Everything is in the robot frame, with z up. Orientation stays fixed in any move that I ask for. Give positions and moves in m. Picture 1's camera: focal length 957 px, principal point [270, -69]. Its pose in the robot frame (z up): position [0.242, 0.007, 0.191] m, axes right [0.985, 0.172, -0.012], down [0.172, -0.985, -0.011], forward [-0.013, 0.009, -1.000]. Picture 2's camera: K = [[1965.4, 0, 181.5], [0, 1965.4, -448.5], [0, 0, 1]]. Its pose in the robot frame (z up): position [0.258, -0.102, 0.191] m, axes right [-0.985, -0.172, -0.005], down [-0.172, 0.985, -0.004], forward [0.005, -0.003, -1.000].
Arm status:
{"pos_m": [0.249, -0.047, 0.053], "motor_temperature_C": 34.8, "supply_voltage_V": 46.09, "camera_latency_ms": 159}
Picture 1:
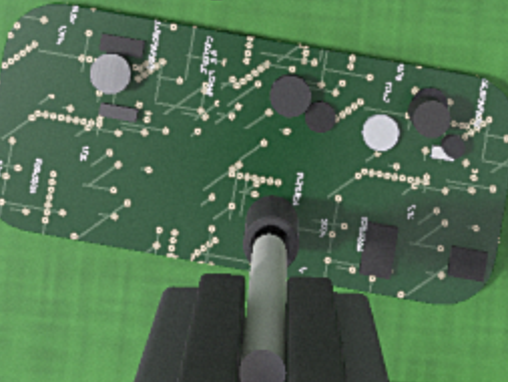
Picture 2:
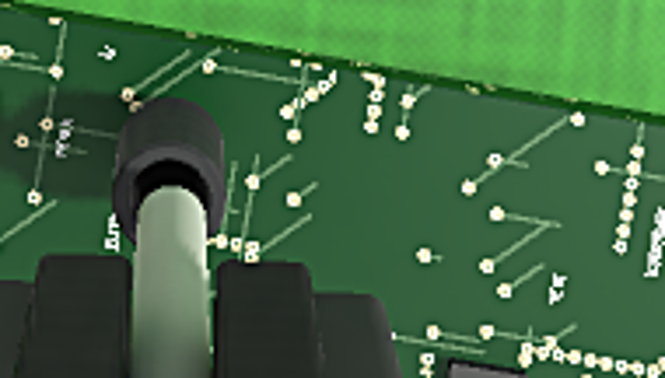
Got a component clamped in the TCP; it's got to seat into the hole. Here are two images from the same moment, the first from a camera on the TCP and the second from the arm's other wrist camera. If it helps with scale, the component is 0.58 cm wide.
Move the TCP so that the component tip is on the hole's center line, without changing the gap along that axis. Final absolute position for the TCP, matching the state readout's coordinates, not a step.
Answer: [0.249, -0.047, 0.053]
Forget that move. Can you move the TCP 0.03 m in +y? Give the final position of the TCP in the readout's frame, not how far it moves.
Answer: [0.249, -0.017, 0.053]
